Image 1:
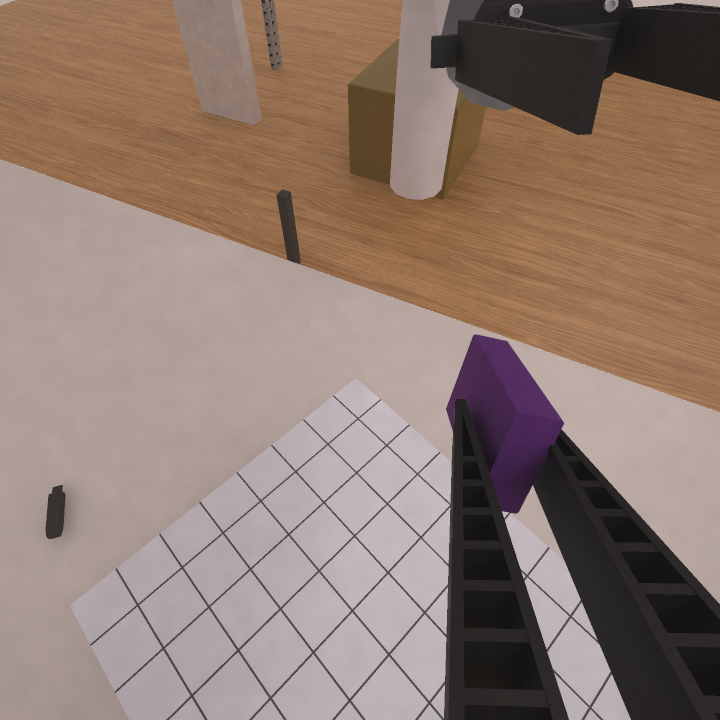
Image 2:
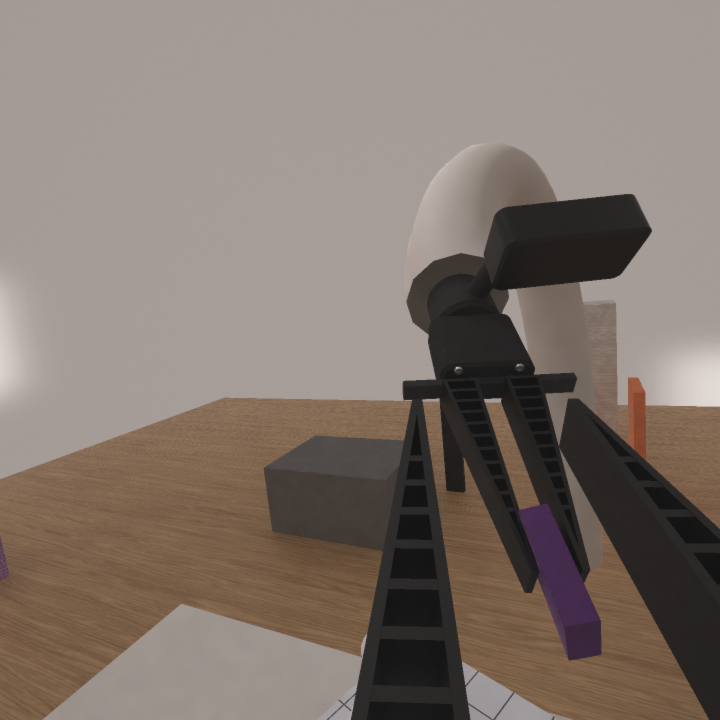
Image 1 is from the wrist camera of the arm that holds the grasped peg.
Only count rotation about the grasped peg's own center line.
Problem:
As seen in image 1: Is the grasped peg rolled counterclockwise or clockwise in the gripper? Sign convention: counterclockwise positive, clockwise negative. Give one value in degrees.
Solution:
-15
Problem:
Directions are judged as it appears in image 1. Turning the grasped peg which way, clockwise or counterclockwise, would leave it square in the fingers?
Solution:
counterclockwise
